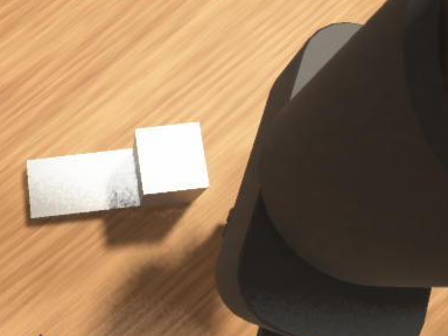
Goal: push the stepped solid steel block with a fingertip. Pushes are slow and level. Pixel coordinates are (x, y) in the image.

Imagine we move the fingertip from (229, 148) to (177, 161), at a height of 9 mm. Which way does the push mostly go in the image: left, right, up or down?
left

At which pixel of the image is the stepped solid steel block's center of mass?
(142, 172)

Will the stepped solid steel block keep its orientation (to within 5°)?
Yes
